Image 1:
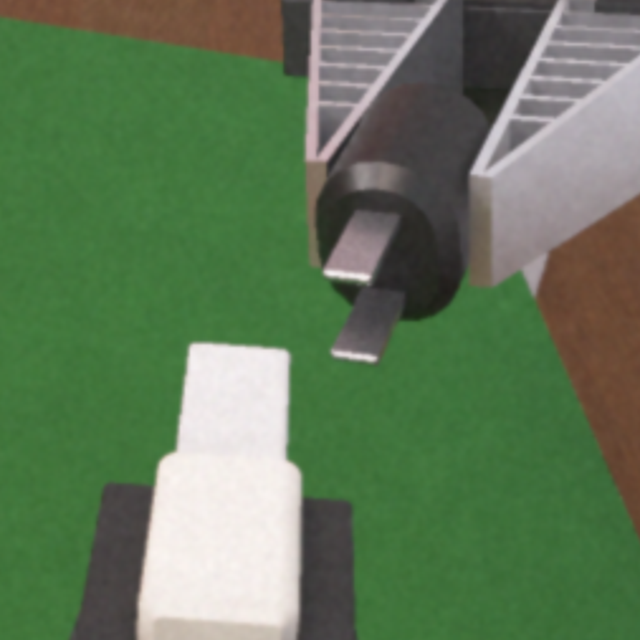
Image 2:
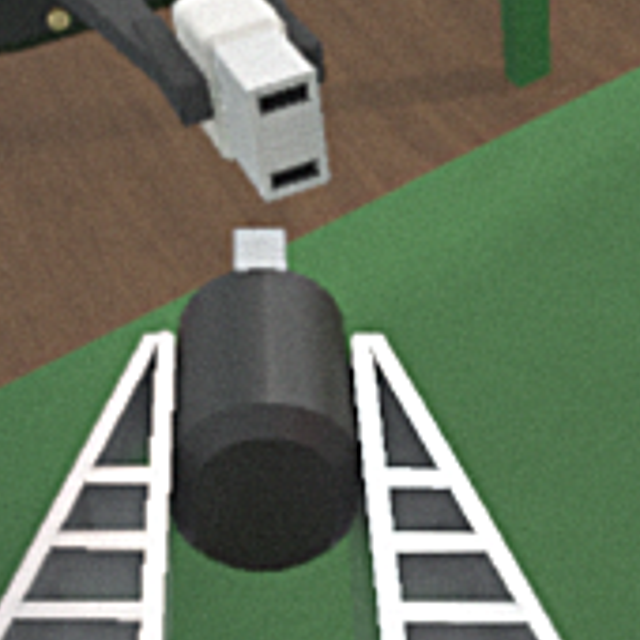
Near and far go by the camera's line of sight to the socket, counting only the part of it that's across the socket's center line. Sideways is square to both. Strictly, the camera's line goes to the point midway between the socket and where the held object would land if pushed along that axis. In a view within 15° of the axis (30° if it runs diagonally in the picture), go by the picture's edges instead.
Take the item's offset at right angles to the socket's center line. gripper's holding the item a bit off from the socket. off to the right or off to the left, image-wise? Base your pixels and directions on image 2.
to the left

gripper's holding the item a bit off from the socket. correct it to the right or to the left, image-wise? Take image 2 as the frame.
to the right

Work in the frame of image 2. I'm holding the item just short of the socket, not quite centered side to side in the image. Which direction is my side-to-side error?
Leftward.

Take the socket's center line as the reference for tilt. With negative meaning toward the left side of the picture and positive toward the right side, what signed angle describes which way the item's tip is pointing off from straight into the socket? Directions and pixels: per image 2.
+16°

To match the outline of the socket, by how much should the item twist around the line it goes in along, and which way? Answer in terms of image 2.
Anticlockwise, 10°.

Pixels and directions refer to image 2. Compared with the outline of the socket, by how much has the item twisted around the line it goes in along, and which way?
Clockwise, 10°.
